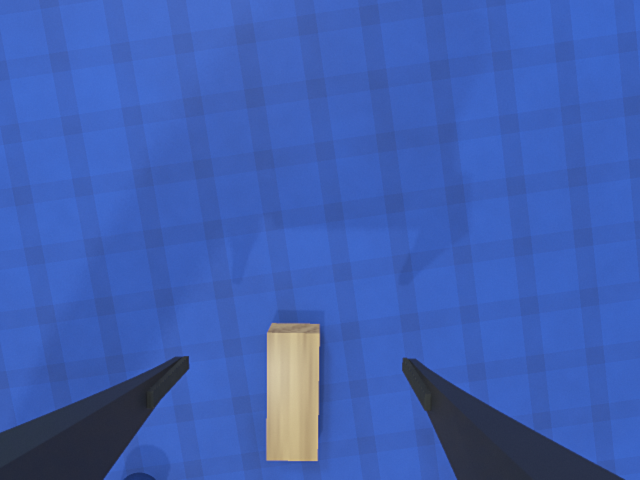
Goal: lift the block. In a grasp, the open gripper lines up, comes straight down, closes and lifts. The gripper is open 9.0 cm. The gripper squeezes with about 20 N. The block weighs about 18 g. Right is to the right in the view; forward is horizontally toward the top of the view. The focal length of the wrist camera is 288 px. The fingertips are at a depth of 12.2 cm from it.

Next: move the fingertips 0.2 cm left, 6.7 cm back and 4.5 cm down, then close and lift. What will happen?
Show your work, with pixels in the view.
Open fingertips: (222, 437) and (375, 438)
Their height above the table: 0.4 cm
Way in: clear.
The fingers overlap it by 1.1 cm from their tips.
Width at the pads: 2.7 cm
Once gripped, the pads press on it head-on.
Weight: about 18 g
Center of mass: (293, 389), 3.1 cm horizontally from the middle of where it's gripped
The pads can hold that.
Answer: It's held firmly, and lifts cleanly.

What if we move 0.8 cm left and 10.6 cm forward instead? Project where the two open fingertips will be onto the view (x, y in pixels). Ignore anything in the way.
(164, 108) and (385, 109)

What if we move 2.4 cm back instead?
(190, 418) and (401, 419)

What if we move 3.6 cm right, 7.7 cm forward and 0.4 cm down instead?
(274, 179) and (486, 181)

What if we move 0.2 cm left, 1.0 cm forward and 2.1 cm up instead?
(155, 361) and (412, 364)

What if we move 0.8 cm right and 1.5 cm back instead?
(208, 396) and (419, 398)

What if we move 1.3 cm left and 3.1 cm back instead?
(160, 433) and (370, 435)
